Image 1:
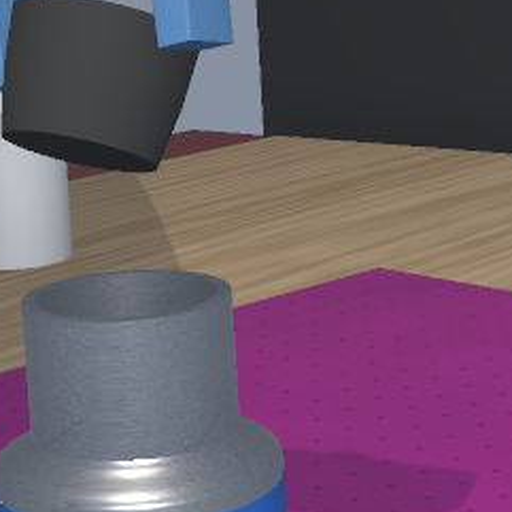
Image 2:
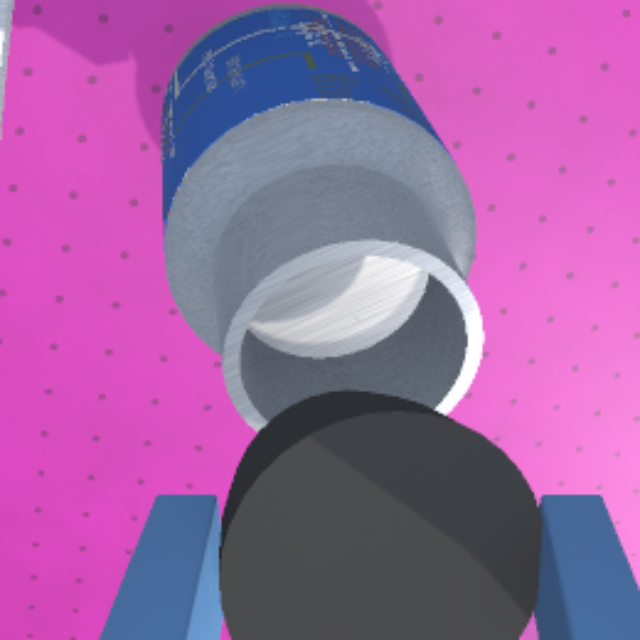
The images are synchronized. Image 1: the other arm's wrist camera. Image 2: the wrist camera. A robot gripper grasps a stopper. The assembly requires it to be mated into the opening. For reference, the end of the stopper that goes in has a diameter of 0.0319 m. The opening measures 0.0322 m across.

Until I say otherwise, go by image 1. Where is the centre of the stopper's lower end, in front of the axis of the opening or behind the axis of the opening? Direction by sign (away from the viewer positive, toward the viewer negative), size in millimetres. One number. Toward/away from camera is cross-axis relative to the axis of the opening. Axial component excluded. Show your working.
Image 1: leading end at (79, 152), opening at (126, 294)
Image 2: leading end at (344, 502), opening at (355, 357)
Let g be the gap along the axis, d the offset away from image 1's camera, and s the offset to the right in image 1
s ≈ -6.4 mm
In image 1 it looks 25.0 mm out along the axis: 0.97 g + 0.24 d = 25.0
In image 2 it looks 16.4 mm out along the axis: 0.6 g - 0.74 d - 0.32 s = 16.4
Solving: g = 25.5 mm, d = 1.3 mm
Answer: 1.3
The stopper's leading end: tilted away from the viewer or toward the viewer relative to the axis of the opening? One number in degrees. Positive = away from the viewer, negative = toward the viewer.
-18
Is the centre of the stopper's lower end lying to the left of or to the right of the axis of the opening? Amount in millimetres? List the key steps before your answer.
Leading end at (79, 152), opening at (126, 294)
Gap along the axis ≈ 25.5 mm
Pushed straight in, it lands at (89, 295)
Its miss has a component of 36.5 px to the left
Scale that way ≈ 5.71 px/mm
Offset = 36.5 / 5.71 = 6.4 mm
Answer: 6.4 mm left
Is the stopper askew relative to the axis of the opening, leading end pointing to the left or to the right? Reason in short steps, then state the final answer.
Leading end at (79, 152)
20 mm back along its center line: (103, 41)
If it were straight, that would be at (70, 36)
The difference has a component of 32.2 px to the right
At about 5.78 px/mm, that's 32.2 / 5.78 = 5.6 mm
Its back end leans asin(5.6 / 20) = 16° that way, so its leading end points to the left
Answer: left
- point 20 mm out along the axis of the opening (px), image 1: (118, 181)
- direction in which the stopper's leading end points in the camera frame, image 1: [-0.21, 0.97, -0.16]
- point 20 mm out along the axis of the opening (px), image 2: (383, 449)
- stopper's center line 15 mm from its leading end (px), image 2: (371, 547)
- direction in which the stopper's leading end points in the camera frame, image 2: [-0.22, -0.31, 0.92]
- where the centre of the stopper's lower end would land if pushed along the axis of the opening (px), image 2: (314, 378)
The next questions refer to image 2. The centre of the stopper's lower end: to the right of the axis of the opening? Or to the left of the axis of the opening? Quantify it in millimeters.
6.2 mm left
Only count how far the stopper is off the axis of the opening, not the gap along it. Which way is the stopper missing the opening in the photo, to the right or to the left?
It's missing it to the left.
